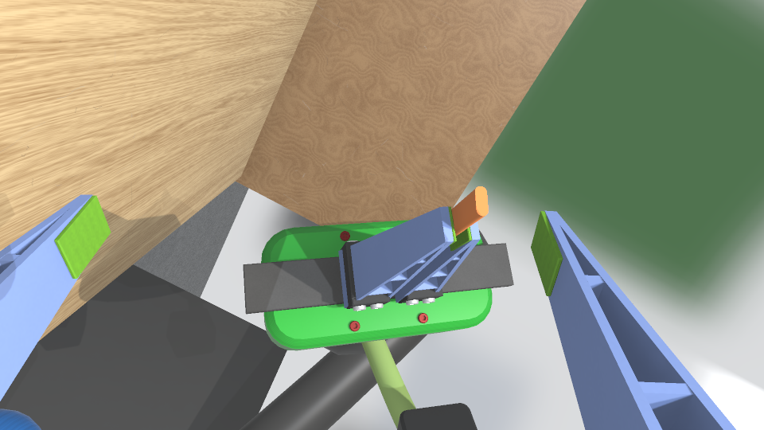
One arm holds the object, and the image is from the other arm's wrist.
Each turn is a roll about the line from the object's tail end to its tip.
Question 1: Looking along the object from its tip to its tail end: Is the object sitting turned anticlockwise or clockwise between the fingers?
clockwise
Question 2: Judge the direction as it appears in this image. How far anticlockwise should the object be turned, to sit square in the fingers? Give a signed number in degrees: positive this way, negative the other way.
6
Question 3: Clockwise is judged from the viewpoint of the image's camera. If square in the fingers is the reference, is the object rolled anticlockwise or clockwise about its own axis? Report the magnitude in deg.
6° clockwise
